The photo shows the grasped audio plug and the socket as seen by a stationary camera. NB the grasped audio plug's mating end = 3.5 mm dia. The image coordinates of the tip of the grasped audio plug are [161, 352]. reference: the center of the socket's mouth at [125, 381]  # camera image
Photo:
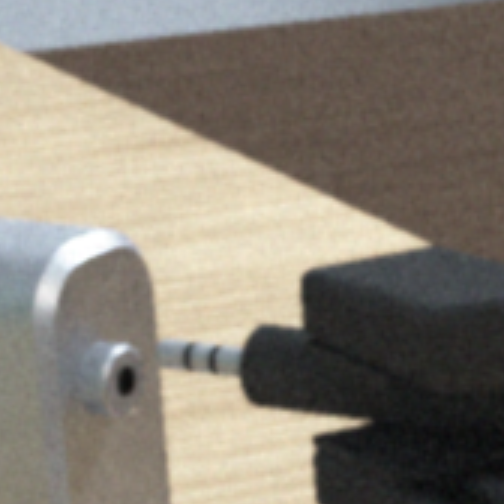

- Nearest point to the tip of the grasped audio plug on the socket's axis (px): [156, 385]
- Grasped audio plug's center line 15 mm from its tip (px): [270, 366]
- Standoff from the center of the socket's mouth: 4 mm
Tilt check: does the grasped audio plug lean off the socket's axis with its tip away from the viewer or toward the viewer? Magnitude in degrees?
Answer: 0°
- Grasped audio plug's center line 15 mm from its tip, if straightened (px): [270, 366]
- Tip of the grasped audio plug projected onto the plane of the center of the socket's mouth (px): [130, 348]
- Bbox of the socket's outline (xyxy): [116, 365, 135, 397]
